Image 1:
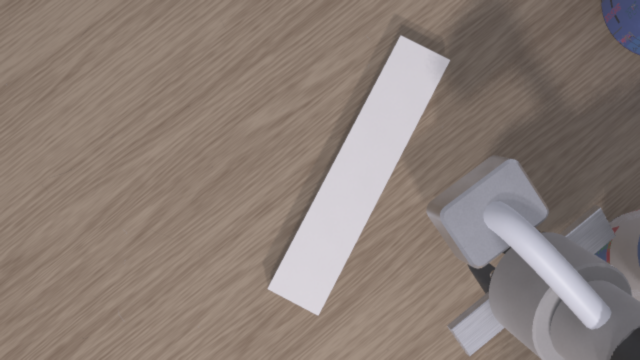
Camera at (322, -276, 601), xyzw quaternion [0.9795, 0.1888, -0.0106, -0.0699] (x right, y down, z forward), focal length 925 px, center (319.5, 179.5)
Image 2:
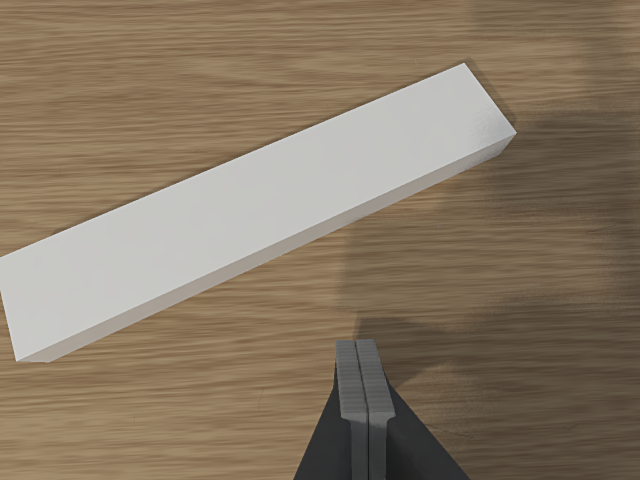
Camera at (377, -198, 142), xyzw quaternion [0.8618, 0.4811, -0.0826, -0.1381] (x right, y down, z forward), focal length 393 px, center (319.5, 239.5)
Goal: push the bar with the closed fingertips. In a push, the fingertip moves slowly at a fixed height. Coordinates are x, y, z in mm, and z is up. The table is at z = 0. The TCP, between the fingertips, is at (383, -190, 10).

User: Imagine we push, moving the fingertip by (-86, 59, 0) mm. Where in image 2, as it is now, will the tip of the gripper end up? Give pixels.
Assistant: (360, 102)

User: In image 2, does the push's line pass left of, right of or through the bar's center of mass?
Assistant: Right of it

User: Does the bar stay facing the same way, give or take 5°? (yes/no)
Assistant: no

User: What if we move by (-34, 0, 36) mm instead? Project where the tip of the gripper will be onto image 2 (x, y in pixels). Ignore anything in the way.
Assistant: (293, 258)
